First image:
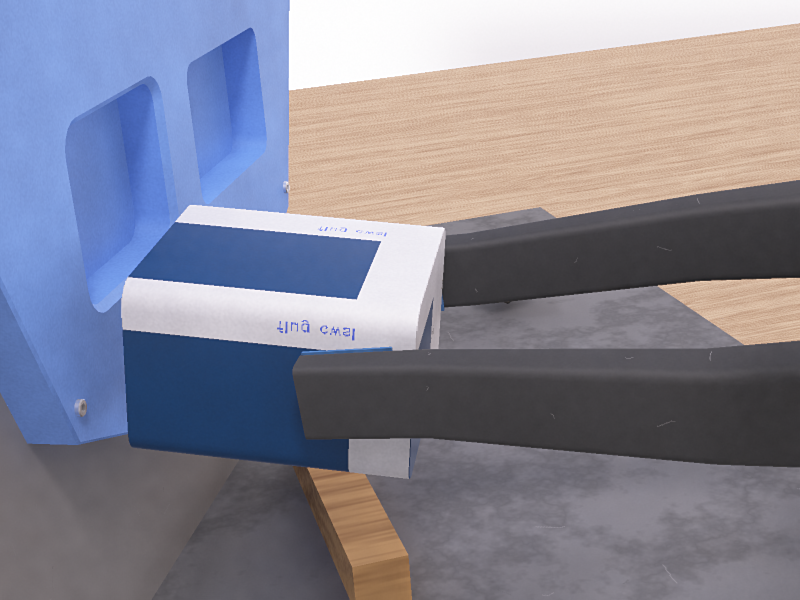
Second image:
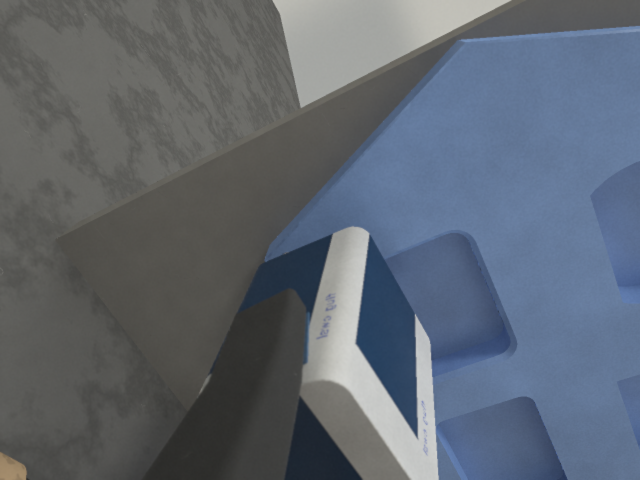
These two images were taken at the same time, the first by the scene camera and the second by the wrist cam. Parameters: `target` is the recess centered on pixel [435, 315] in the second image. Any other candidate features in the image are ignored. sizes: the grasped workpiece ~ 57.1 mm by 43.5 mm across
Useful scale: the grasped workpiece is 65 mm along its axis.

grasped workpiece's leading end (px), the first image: (163, 320)
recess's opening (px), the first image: (128, 189)
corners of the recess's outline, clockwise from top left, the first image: (65, 132), (156, 79), (179, 235), (96, 312)
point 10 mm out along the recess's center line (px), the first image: (164, 188)
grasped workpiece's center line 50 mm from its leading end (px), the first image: (364, 341)
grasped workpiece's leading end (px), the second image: (344, 309)
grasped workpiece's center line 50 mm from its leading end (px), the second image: (324, 426)
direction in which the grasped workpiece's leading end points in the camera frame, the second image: [0.15, -0.50, 0.85]
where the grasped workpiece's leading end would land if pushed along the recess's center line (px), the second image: (345, 287)
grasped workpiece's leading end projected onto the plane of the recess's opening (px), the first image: (103, 320)

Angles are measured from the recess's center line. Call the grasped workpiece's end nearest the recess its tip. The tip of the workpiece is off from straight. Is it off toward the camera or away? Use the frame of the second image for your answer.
toward

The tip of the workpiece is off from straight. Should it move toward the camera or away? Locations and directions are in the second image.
away

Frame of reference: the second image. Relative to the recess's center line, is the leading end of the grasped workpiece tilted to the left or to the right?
right

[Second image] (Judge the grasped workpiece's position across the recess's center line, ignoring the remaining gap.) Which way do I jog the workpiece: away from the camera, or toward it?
away

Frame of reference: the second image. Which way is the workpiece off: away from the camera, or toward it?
toward

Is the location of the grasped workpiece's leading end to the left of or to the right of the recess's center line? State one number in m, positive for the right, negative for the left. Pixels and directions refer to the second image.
-0.032

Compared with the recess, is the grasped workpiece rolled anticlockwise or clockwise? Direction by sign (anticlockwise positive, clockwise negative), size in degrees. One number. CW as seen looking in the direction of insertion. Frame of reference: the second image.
2

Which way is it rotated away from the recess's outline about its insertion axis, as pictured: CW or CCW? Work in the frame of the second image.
CCW
